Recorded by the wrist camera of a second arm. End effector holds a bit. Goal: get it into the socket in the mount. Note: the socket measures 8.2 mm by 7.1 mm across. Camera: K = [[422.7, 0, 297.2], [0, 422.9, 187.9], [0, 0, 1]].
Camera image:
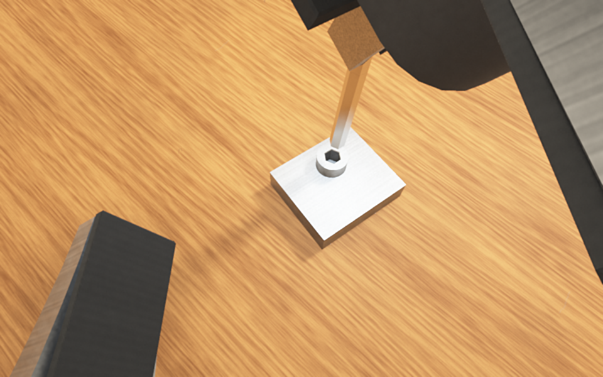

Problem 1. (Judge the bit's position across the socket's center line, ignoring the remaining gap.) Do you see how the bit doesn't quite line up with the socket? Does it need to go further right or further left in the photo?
It needs to go further left.
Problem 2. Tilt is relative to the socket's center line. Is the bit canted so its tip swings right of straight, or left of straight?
Left
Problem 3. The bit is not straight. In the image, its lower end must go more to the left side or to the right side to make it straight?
right
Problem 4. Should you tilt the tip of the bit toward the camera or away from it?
toward
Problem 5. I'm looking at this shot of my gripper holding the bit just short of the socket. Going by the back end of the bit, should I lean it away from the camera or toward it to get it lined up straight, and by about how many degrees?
Away from the camera, 2°
